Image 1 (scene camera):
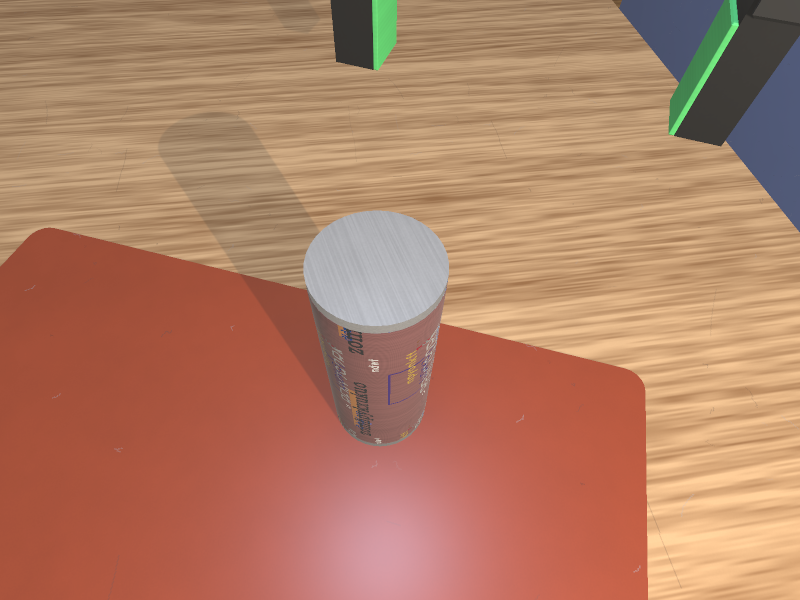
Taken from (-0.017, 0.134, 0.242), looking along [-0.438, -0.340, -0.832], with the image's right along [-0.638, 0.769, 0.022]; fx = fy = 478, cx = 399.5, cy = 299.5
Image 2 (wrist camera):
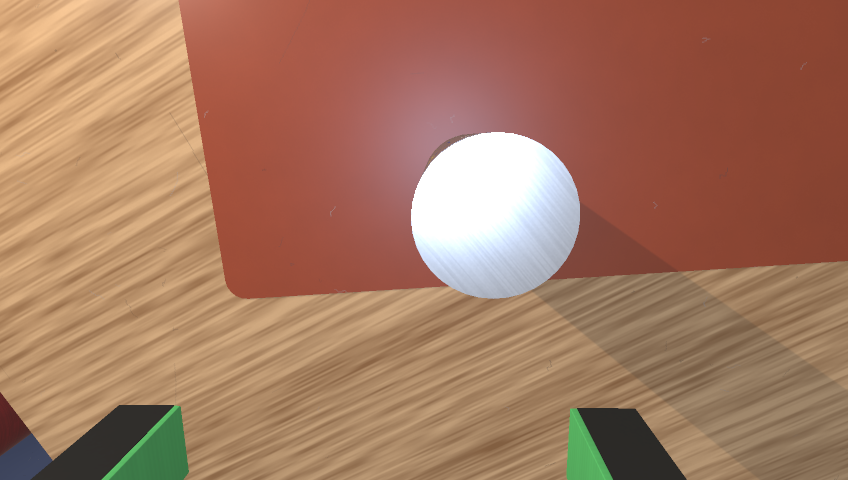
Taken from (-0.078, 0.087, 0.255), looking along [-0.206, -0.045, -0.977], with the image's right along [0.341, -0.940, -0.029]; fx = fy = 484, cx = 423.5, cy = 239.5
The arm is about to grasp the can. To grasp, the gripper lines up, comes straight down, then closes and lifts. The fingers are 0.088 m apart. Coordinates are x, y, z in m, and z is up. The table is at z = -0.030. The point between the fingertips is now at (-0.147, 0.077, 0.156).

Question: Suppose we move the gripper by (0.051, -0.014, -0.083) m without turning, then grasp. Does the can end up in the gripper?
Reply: Yes

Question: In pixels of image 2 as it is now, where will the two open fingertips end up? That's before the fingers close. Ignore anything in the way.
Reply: (365, 205) and (600, 203)

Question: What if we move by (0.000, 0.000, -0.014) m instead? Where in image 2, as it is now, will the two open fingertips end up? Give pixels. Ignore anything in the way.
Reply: (214, 404) and (553, 406)

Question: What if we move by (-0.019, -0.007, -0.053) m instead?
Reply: (269, 396) and (523, 398)
